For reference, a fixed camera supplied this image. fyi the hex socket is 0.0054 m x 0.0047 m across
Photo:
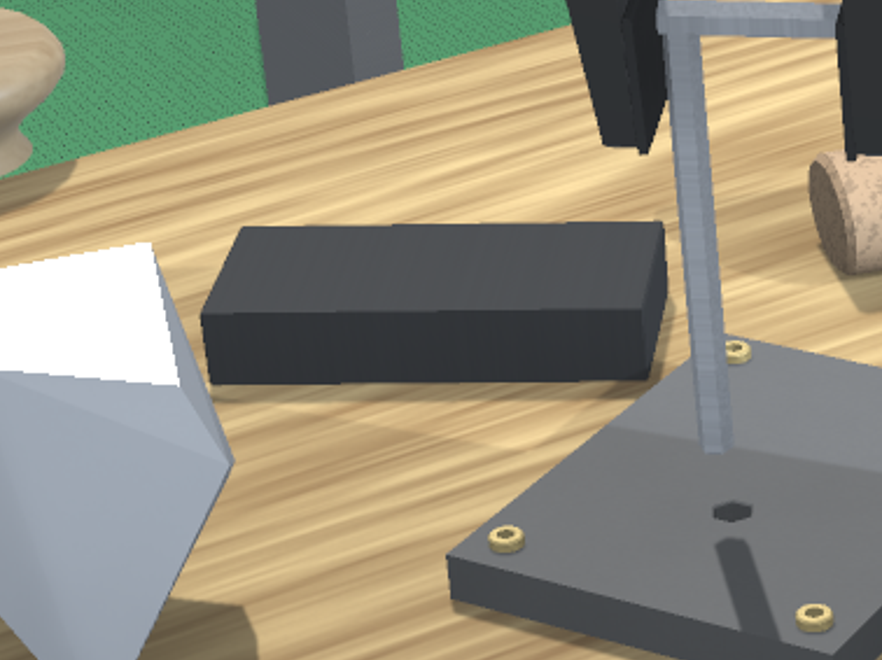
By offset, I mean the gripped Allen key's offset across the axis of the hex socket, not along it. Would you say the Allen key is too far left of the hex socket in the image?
Yes
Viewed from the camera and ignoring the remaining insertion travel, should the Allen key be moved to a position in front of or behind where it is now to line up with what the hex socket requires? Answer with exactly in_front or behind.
behind
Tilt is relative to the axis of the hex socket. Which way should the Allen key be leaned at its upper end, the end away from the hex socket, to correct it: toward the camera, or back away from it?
Back away from it
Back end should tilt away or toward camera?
away
